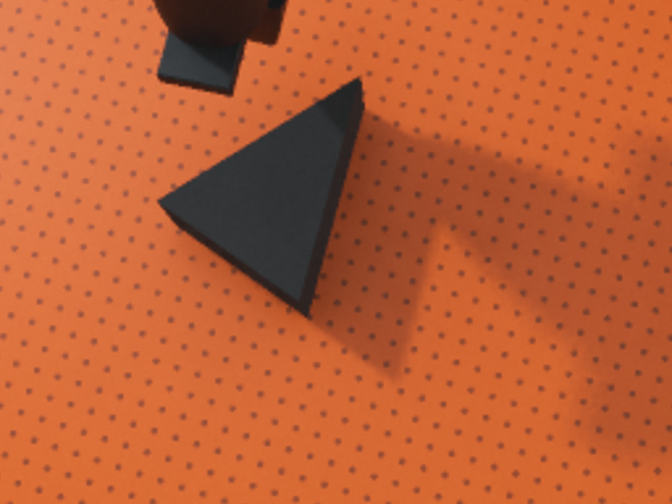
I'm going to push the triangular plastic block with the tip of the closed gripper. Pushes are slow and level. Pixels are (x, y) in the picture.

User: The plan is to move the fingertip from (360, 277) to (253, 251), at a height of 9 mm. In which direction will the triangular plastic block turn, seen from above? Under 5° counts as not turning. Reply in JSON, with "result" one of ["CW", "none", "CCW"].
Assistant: {"result": "CW"}
